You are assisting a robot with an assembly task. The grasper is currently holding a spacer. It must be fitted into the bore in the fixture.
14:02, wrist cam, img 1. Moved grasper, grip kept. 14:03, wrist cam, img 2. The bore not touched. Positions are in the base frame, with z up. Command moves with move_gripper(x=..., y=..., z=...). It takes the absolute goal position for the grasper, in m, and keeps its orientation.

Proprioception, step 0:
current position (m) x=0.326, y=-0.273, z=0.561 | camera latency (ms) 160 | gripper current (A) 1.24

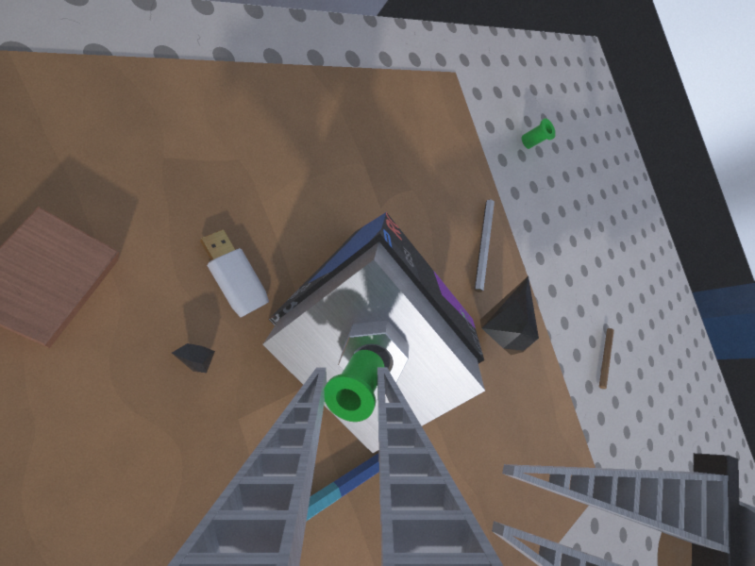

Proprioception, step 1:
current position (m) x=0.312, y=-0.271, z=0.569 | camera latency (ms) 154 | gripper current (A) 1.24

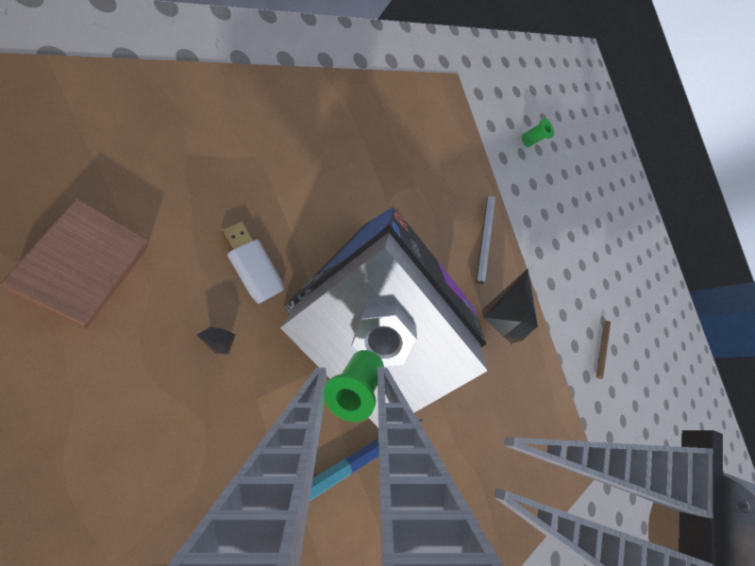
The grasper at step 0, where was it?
x=0.326, y=-0.273, z=0.561

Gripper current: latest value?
1.24 A
